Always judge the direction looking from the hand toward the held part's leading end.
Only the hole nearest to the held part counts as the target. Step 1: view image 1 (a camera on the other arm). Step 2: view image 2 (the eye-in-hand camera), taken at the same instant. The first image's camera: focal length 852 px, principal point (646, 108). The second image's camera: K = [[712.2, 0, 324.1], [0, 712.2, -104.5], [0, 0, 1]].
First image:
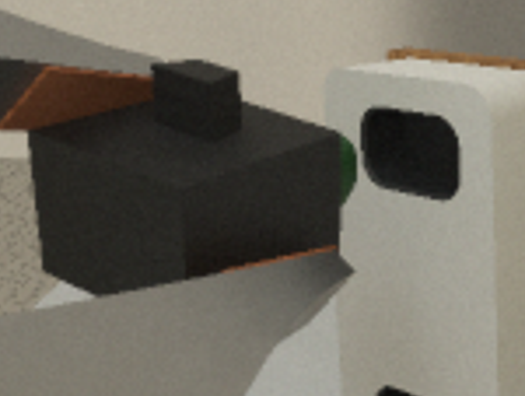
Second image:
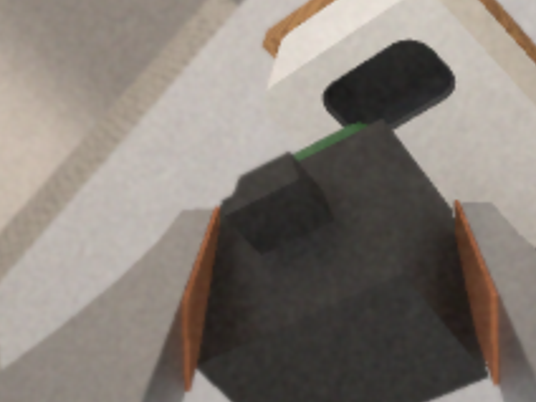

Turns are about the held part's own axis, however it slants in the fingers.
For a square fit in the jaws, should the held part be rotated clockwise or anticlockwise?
Clockwise
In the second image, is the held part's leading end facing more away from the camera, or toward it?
Away
